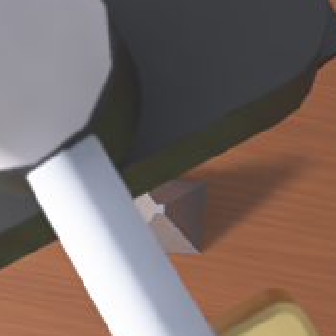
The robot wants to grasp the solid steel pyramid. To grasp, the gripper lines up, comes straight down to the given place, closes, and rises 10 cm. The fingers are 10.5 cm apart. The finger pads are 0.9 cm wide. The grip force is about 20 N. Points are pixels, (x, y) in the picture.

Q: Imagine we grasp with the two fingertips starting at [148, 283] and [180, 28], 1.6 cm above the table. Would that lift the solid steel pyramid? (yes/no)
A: yes
